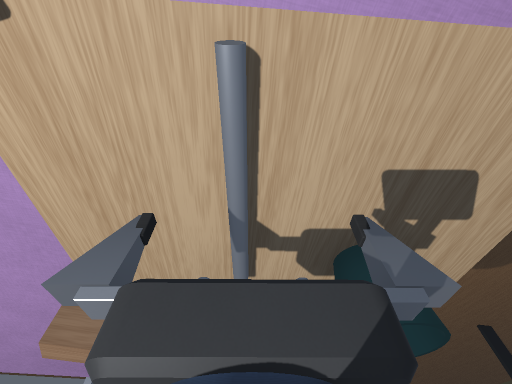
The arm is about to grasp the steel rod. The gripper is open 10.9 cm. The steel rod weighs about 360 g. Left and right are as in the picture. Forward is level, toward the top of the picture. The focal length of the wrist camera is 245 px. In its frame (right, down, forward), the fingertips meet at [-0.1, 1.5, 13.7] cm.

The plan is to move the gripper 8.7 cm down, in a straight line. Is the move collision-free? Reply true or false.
false

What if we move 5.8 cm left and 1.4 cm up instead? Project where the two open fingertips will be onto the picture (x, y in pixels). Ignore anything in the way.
[32, 237] and [245, 239]

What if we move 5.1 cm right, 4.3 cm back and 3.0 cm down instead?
[249, 229] and [391, 230]

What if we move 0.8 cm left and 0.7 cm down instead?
[145, 209] and [333, 210]

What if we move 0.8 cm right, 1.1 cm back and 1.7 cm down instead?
[180, 210] and [350, 211]

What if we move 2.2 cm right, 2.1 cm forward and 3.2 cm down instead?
[199, 155] and [378, 157]

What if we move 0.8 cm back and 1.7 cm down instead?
[167, 207] and [339, 208]
